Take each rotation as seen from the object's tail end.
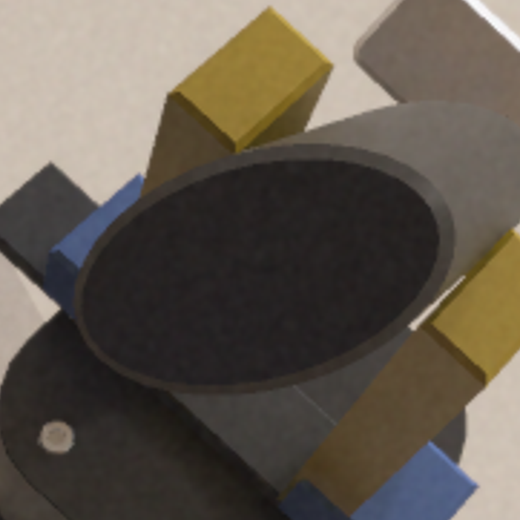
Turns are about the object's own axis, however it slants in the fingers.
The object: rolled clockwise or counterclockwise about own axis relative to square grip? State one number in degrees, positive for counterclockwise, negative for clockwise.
31
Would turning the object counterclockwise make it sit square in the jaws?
no
